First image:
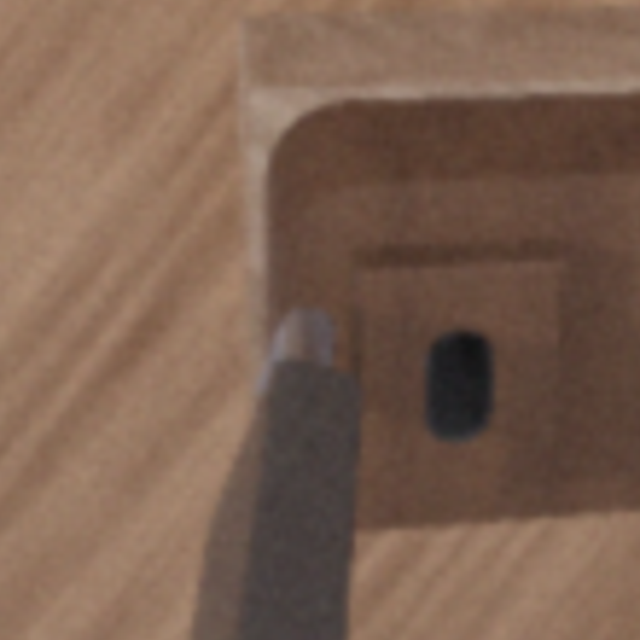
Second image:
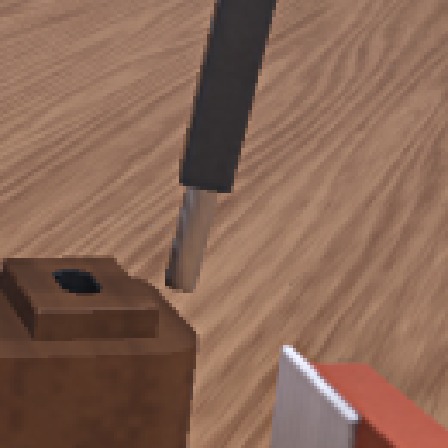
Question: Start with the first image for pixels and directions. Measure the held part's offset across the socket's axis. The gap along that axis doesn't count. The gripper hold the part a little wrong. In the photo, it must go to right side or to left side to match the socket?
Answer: Right side
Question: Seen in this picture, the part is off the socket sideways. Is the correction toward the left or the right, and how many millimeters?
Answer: Toward the right, 13 mm
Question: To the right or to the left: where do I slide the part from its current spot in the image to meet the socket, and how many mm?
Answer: To the right, 13 mm
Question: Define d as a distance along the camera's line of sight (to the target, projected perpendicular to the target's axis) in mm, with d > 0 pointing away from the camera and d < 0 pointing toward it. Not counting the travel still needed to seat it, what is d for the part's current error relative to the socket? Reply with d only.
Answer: -8
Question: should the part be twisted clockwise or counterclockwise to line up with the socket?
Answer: counterclockwise
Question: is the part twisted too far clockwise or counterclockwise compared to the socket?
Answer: clockwise
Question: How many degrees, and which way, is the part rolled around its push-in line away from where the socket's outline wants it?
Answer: 19.0° clockwise.
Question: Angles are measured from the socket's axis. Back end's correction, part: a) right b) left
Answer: a
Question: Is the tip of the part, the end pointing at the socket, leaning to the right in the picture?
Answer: Yes
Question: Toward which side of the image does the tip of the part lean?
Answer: Right
